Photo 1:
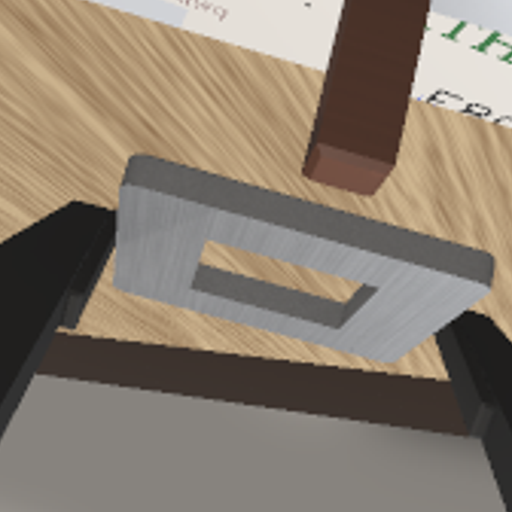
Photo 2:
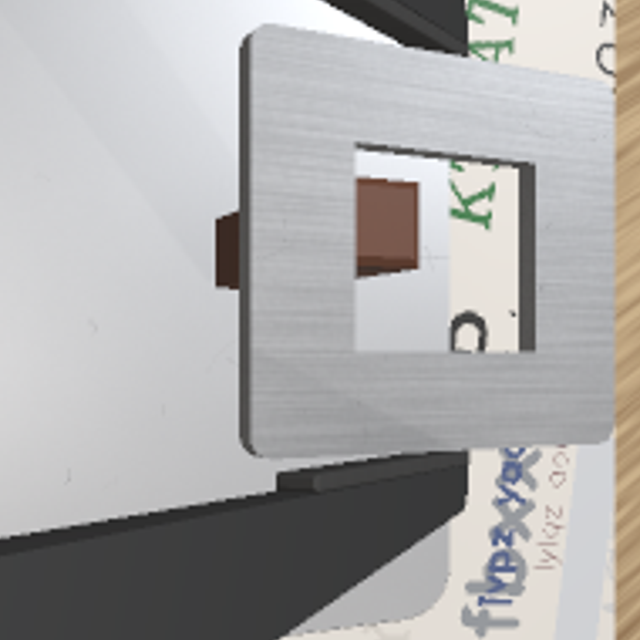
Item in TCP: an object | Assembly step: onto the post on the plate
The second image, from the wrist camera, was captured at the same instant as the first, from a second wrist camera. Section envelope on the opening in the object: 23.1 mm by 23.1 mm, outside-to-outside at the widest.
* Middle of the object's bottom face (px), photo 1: [285, 260]
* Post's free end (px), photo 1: [345, 177]
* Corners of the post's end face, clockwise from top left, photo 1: [321, 156], [383, 174], [367, 197], [308, 180]
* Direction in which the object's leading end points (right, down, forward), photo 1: [0.22, -0.92, 0.31]
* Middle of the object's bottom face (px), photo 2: [434, 255]
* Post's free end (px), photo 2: [381, 221]
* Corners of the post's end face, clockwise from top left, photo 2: [348, 183], [414, 189], [414, 258], [348, 254]
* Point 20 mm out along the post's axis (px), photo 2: [451, 203]
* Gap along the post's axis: 14.4 mm
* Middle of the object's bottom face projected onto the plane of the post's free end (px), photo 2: [385, 264]
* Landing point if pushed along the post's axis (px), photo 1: [307, 167]
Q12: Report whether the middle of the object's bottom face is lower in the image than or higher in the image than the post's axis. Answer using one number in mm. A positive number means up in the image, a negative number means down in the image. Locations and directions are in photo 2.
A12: -5.4
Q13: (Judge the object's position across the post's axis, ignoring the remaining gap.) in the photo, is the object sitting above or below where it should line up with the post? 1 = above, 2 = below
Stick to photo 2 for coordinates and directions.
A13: 2
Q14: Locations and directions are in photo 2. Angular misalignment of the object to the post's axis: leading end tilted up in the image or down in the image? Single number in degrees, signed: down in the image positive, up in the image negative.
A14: 0
